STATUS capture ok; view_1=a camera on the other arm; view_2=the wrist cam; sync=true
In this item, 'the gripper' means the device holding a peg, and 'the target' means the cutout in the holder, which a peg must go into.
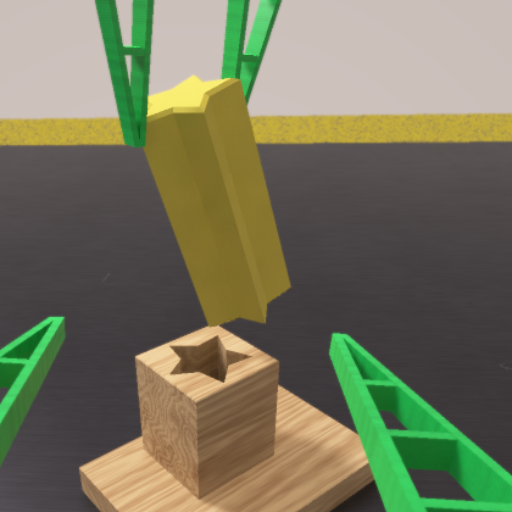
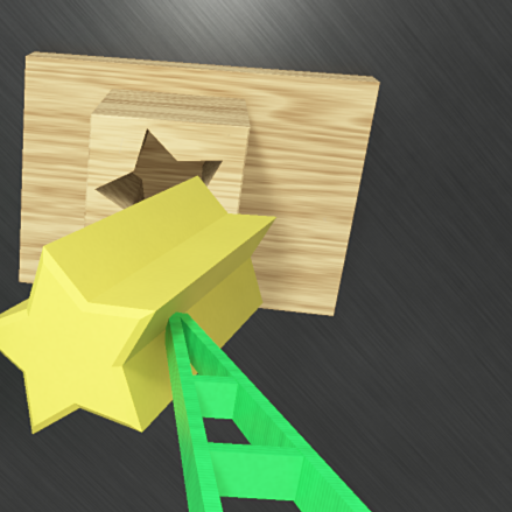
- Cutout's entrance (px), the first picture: [206, 358]
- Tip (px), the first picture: [245, 302]
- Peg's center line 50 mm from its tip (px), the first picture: [203, 169]
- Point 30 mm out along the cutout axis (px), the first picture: [205, 281]
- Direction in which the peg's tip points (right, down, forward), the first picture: [0.29, 0.73, 0.62]
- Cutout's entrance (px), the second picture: [162, 195]
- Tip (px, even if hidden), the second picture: [212, 248]
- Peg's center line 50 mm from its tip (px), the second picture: [122, 312]
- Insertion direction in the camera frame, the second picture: [0.16, -0.40, 0.90]
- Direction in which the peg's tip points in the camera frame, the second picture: [0.45, -0.31, 0.84]
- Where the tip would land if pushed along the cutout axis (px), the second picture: [212, 222]
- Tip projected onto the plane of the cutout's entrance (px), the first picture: [243, 352]
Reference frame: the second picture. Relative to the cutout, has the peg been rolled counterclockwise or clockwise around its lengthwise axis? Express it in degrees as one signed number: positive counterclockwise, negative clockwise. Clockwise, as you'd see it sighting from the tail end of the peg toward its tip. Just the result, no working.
0
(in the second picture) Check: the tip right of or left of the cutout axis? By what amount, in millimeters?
Right, 13 mm
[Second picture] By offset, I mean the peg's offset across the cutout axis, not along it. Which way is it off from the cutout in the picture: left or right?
Right
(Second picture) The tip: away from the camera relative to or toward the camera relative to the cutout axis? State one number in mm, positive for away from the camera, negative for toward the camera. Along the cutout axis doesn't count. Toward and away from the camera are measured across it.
5
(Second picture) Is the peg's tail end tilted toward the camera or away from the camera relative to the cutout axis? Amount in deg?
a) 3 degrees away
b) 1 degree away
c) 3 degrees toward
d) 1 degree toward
c
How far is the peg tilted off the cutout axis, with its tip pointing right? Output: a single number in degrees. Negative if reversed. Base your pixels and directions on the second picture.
18
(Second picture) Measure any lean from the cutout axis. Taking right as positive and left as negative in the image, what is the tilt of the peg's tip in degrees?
18°
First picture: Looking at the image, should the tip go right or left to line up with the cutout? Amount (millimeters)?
Left, 13 mm
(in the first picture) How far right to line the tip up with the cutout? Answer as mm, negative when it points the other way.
-13
